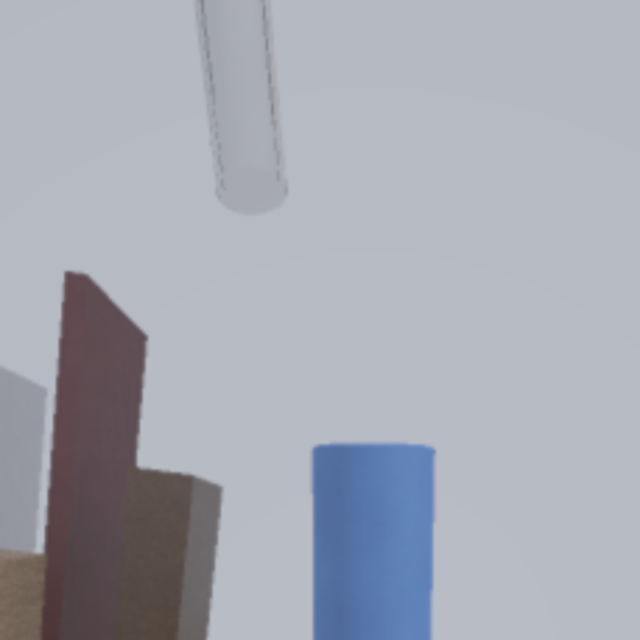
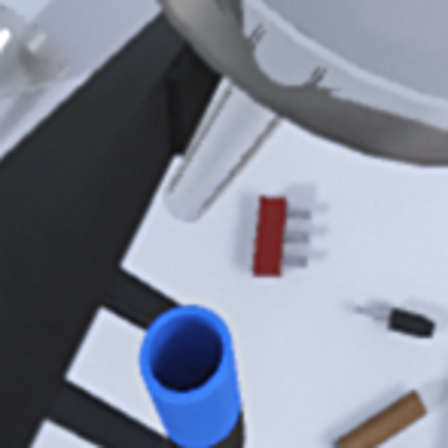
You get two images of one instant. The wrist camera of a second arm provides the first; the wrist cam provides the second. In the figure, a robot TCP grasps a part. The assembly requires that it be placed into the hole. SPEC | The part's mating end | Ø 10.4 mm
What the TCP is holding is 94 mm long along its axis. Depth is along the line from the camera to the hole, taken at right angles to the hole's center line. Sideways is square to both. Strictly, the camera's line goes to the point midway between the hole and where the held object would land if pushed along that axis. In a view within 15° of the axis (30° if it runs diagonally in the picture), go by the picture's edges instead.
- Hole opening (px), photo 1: [373, 446]
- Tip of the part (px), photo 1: [252, 192]
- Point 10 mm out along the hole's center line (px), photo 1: [374, 367]
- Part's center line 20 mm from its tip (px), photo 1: [236, 40]
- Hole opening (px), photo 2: [186, 352]
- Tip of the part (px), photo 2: [188, 196]
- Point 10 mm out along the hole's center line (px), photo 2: [181, 334]
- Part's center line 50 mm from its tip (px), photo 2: [288, 53]
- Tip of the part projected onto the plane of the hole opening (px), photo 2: [200, 260]
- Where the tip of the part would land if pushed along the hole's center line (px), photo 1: [256, 442]
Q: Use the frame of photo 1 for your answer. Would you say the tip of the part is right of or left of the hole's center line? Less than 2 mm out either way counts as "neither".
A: Left
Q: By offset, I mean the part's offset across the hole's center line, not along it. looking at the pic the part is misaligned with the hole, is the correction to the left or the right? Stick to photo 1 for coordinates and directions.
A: to the right
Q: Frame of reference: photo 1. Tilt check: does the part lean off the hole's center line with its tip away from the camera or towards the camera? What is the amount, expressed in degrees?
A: Towards, 18°
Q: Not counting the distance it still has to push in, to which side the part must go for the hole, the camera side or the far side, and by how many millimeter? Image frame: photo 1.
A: To the far side, 5.5 mm.
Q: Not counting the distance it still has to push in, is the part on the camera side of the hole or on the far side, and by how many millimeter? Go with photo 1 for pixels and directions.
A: On the camera side, 5.5 mm.
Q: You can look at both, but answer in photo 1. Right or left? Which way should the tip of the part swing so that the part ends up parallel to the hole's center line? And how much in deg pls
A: Left, 6°
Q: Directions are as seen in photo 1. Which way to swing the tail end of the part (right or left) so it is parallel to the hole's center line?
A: Right
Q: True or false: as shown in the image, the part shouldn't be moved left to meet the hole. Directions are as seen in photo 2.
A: False
